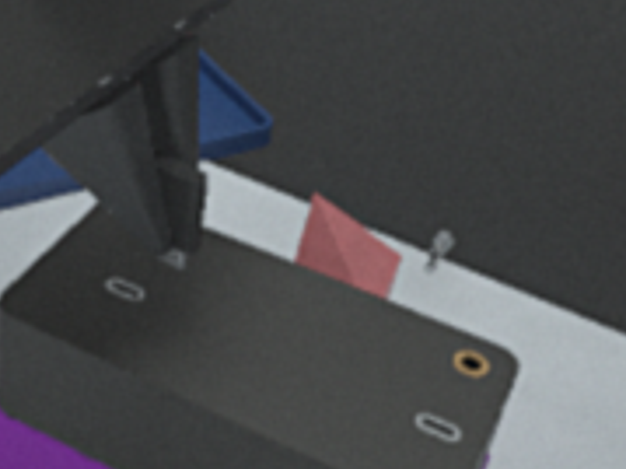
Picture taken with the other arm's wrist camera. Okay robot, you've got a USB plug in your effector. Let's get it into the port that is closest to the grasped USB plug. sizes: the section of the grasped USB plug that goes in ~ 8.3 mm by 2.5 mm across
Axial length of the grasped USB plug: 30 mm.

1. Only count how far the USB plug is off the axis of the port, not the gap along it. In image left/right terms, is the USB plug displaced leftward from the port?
No
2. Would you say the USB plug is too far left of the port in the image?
No
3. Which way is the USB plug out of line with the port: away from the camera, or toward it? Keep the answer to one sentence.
It is out of line toward the camera.
